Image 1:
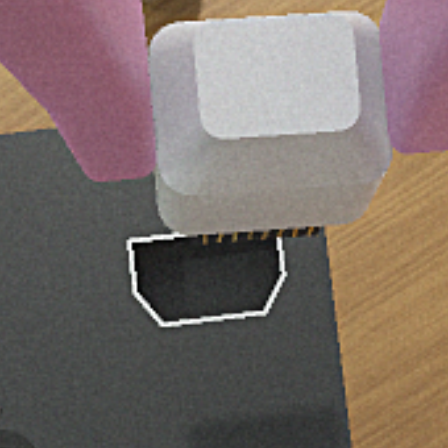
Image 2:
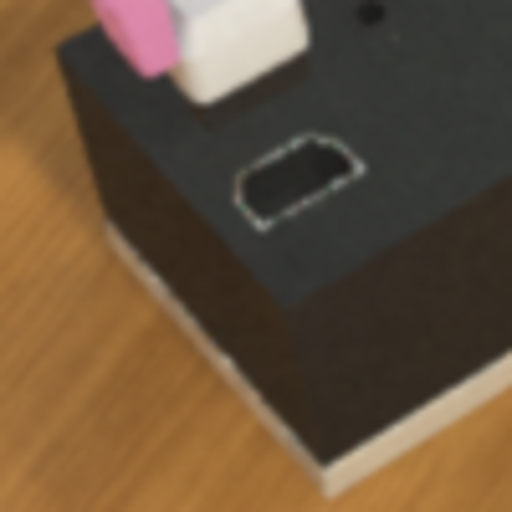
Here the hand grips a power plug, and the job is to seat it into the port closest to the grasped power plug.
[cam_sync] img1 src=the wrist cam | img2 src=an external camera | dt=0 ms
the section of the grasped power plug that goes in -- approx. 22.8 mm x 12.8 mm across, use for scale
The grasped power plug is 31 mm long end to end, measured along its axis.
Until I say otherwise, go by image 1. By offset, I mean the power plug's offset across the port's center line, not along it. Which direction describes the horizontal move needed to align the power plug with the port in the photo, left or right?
Left
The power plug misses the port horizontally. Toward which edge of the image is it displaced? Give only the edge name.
right
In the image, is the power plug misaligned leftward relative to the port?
No
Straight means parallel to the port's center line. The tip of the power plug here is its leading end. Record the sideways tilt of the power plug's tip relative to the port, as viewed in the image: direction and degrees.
Left, 3°
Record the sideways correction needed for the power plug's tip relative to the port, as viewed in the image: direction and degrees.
Right, 3°
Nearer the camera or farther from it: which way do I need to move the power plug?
Nearer the camera.
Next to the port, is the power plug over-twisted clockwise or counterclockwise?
clockwise
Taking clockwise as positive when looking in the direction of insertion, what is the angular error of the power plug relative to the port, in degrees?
2°
